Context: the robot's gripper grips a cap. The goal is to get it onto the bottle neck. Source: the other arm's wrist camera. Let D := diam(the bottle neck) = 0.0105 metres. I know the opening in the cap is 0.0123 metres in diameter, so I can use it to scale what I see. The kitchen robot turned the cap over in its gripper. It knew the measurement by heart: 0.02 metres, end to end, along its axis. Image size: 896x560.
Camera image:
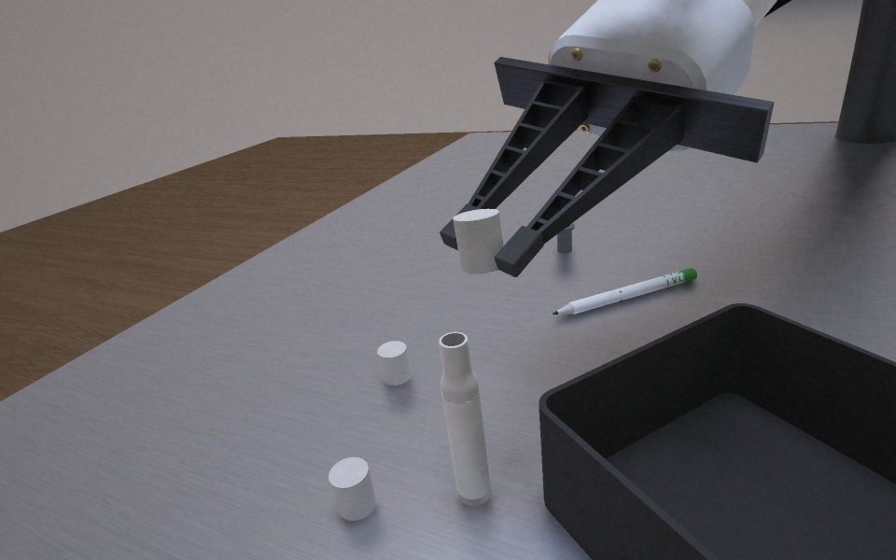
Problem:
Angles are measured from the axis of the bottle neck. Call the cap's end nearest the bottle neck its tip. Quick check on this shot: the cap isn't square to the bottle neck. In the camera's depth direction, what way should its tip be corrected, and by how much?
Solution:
Away from the camera, 7°
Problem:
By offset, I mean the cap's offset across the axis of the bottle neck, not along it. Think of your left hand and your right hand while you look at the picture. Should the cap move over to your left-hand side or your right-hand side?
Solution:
It should move over to the left-hand side.
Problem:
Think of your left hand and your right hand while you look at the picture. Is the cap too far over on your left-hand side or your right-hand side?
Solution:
It's too far over on the right-hand side.
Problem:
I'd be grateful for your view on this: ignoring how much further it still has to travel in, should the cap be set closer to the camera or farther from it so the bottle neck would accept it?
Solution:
closer
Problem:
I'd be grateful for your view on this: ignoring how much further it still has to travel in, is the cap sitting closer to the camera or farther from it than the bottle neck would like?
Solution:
farther
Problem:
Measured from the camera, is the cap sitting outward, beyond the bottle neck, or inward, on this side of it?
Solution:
Outward
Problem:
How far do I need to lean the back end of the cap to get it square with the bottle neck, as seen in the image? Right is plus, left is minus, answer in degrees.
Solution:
2°
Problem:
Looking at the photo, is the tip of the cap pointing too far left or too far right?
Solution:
It's pointing too far right.
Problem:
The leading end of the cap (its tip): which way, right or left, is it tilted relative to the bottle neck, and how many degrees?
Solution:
Right, 2°
